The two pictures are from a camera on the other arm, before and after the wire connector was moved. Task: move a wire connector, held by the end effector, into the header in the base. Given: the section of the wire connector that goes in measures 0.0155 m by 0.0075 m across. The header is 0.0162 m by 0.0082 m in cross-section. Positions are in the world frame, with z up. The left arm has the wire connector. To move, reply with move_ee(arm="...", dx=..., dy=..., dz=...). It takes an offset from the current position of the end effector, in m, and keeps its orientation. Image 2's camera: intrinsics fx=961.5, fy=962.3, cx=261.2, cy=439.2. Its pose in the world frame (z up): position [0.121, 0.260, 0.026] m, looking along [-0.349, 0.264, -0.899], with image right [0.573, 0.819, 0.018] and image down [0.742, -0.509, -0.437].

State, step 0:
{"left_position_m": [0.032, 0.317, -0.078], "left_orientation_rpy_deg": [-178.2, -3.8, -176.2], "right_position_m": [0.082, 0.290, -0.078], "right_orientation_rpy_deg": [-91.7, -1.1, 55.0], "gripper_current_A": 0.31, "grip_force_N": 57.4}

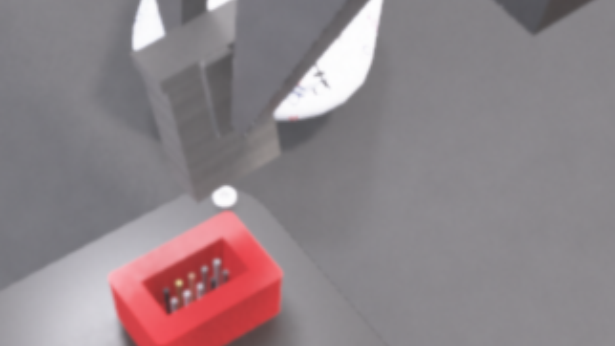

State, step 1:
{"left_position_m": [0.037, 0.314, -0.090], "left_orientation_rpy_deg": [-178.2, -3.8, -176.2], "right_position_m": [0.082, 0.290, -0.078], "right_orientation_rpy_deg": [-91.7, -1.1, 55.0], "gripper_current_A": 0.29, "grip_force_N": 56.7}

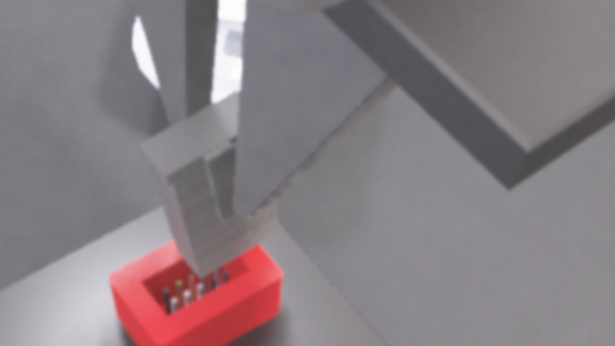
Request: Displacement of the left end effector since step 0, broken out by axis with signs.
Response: [0.005, -0.003, -0.012]

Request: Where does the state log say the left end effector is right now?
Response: [0.037, 0.314, -0.090]

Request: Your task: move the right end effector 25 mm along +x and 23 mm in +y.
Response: move_ee(arm="right", dx=0.025, dy=0.023, dz=0.000)
